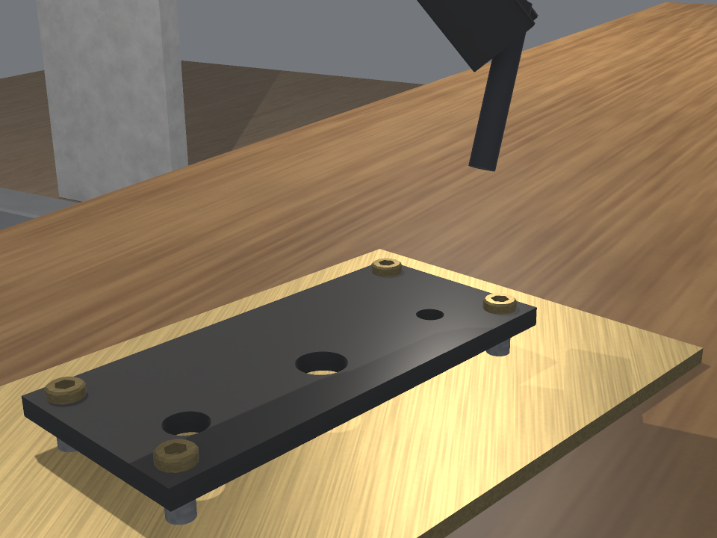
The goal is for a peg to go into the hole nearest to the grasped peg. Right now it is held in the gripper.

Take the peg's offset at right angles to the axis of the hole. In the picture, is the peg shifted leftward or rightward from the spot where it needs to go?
It's shifted rightward.
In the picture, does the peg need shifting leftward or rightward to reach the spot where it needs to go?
It needs shifting leftward.
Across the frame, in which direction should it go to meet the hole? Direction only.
left
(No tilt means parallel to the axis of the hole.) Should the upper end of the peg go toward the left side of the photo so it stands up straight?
Yes
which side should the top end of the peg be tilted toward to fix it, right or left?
left
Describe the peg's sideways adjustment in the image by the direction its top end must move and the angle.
Left, 11°
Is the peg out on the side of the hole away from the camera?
No
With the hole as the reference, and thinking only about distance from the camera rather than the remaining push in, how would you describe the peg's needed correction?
Further from the camera
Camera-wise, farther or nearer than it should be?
Nearer
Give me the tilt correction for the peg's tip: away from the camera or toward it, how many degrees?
Away from the camera, 19°
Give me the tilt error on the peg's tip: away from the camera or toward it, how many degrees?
Toward the camera, 19°
